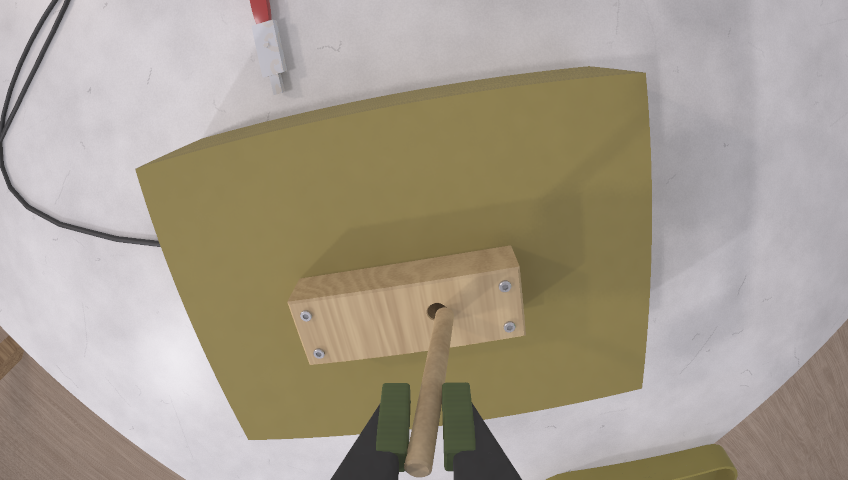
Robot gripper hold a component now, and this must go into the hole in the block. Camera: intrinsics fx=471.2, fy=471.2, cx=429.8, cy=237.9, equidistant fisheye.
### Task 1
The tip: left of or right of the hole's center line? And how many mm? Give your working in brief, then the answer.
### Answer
Tip at [444, 314], hole at [437, 311]
Gap along the axis ≈ 0.4 mm
Pushed straight in, it lands at [444, 314]
Its miss has a component of 7.6 px right
Scale that way ≈ 3.07 px/mm
Offset = 7.6 / 3.07 = 2.5 mm
Final answer: right, 2.5 mm

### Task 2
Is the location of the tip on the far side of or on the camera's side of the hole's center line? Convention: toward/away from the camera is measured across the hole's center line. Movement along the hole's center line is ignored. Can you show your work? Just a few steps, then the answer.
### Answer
Tip at [444, 314], hole at [437, 311]
Gap along the axis ≈ 0.4 mm
Pushed straight in, it lands at [444, 314]
Its miss has a component of 2.4 px away from the camera
Scale that way ≈ 2.62 px/mm
Offset = 2.4 / 2.62 = 0.9 mm
Final answer: far side

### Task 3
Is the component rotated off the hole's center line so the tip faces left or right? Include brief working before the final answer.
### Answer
Tip at [444, 314]
50 mm back along its center line: [426, 422]
If it were straight, that would be at [451, 422]
The difference has a component of 25.1 px left
At about 4.23 px/mm, that's 25.1 / 4.23 = 5.9 mm
Its rear end leans asin(5.9 / 50) = 7° that way, so its tip points right
Final answer: right

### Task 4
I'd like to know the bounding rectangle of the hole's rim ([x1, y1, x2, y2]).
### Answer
[427, 303, 446, 320]

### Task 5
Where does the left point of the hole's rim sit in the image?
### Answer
[427, 312]

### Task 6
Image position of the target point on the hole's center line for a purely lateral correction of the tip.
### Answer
[437, 312]
